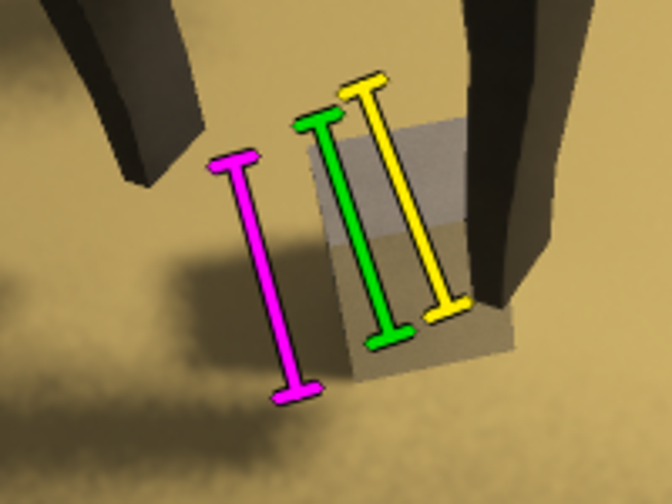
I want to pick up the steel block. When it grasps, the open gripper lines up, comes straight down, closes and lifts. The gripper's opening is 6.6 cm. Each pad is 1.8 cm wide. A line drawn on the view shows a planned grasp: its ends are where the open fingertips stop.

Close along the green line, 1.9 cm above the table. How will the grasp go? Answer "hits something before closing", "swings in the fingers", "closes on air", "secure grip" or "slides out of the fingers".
secure grip
